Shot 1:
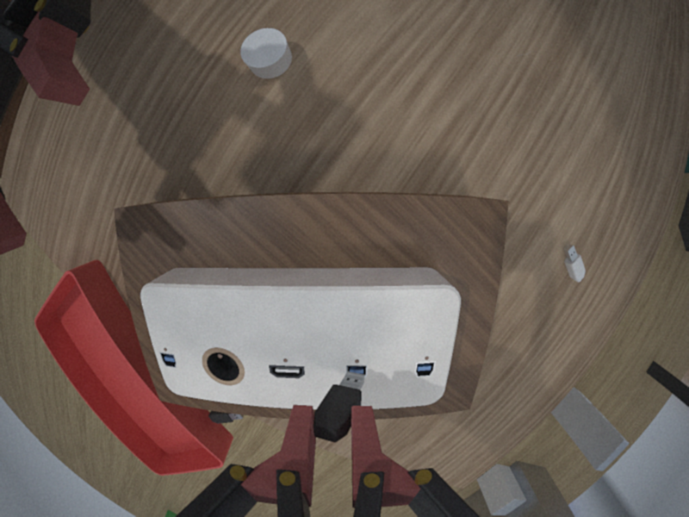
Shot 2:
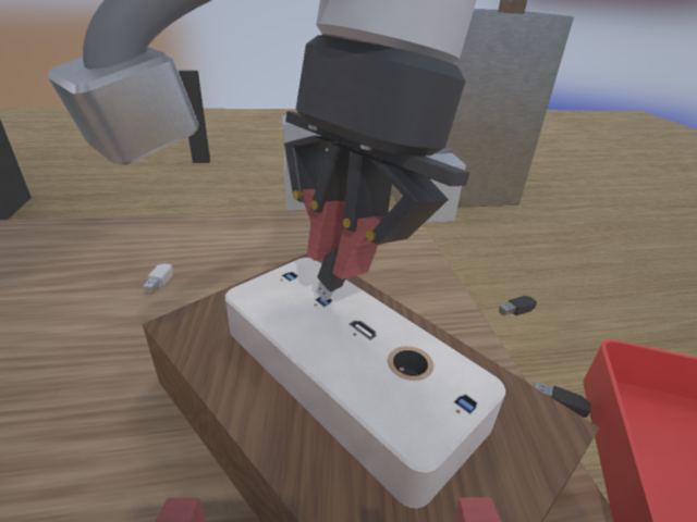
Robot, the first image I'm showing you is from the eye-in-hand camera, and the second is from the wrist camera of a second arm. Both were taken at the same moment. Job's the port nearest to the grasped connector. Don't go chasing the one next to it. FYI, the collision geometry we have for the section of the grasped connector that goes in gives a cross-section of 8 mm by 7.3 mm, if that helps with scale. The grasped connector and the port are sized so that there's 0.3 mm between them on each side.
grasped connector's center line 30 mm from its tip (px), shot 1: (330, 423)
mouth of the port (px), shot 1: (356, 372)
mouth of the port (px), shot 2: (324, 300)
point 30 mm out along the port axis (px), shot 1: (360, 418)
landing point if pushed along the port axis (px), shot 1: (355, 372)
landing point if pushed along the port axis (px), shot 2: (324, 301)
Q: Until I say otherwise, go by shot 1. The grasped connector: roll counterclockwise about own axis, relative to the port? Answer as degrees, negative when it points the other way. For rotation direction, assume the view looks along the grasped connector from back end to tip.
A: 0.0
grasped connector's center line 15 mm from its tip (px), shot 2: (331, 278)
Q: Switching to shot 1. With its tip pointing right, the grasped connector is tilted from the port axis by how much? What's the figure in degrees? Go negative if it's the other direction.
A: 20.3
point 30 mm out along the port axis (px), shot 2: (325, 257)
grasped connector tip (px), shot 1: (356, 379)
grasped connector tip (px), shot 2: (324, 294)
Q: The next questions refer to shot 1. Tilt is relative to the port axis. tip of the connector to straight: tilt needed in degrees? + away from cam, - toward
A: -2.5°
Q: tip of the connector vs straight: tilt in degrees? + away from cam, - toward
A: +2.5°
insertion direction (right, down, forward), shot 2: [-0.05, 0.84, 0.54]
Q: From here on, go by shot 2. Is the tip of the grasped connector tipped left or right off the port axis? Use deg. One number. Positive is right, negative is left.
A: -12.8
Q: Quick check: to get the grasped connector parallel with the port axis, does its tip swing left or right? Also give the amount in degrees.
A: right, 12.8 degrees
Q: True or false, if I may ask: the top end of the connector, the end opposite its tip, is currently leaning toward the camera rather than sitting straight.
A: True
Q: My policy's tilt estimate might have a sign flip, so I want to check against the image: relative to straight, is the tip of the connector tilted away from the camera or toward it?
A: The tip is tilted away from the camera.
